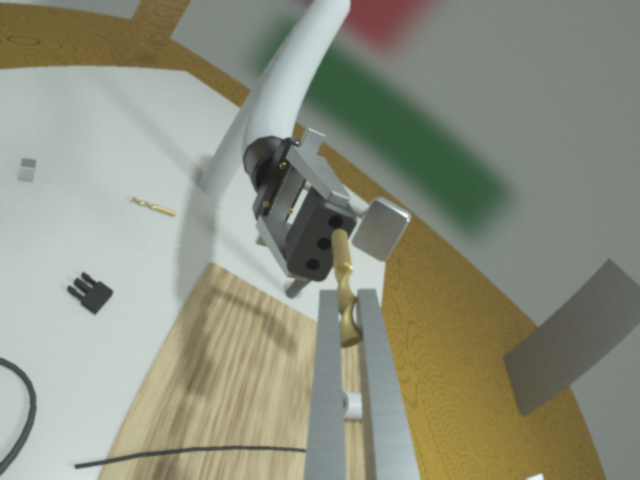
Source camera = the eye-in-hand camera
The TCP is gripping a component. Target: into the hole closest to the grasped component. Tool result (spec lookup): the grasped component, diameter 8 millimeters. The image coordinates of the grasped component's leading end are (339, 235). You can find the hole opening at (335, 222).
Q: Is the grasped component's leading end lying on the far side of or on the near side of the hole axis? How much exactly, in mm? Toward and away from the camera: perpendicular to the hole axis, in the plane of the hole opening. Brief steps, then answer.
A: Leading end at (339, 235), hole at (335, 222)
Gap along the axis ≈ 20.5 mm
Pushed straight in, it lands at (333, 220)
Its miss has a component of 2.8 px to the near side
Scale that way ≈ 1.61 px/mm
Offset = 2.8 / 1.61 = 1.7 mm
=> near side, 1.7 mm
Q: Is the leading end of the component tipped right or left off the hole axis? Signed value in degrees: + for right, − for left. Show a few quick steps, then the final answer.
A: Leading end at (339, 235)
50 mm back along its center line: (345, 293)
If it were straight, that would be at (360, 292)
The difference has a component of 13.7 px left
At about 2.64 px/mm, that's 13.7 / 2.64 = 5.2 mm
Its back end leans asin(5.2 / 50) = 6° that way, so its leading end points right
=> 6
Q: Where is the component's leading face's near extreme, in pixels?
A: (337, 230)
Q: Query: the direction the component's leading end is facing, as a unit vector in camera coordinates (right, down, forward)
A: [0.00, -0.45, 0.89]
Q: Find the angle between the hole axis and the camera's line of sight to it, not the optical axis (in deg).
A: 25°
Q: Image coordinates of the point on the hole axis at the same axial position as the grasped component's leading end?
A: (341, 238)
